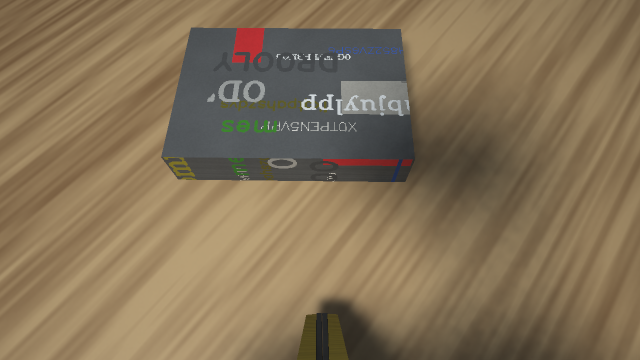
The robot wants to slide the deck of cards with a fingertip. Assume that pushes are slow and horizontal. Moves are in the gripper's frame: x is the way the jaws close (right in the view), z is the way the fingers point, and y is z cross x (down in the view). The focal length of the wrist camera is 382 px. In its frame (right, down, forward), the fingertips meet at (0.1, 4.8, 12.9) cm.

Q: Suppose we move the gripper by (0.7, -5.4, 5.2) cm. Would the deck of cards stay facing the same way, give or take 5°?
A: No.

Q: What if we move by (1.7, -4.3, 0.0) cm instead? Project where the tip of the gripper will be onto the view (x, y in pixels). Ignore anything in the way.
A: (375, 201)

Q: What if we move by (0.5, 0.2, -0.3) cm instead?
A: (336, 331)

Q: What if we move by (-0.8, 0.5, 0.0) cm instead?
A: (299, 335)
